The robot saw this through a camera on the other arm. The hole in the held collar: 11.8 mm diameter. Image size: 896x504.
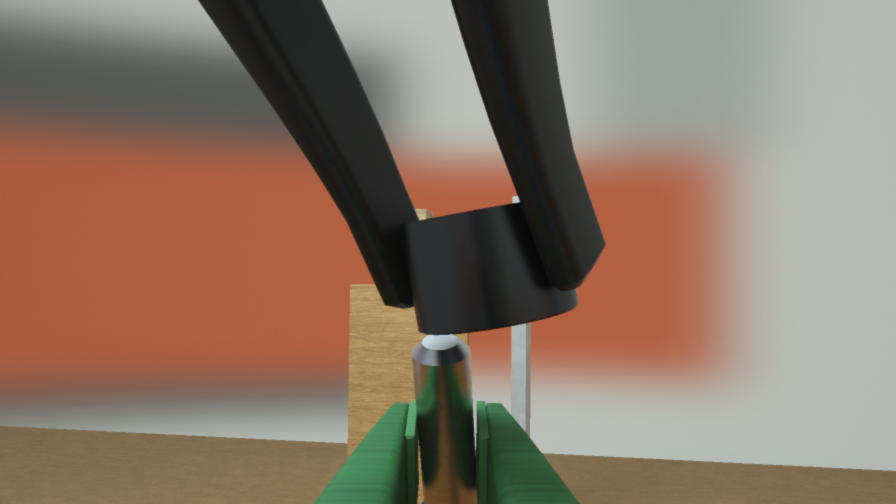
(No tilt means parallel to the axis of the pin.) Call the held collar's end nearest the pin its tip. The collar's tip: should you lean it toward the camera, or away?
away

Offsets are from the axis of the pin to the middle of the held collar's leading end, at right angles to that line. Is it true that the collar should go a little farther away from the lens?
Yes

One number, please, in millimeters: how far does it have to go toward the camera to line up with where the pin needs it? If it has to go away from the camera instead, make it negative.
-6.3 mm

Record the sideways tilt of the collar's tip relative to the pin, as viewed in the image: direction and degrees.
Right, 7°

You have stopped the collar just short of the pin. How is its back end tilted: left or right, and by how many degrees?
Left, 7°

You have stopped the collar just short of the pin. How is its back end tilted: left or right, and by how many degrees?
Left, 7°

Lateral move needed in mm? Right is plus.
-10.1 mm
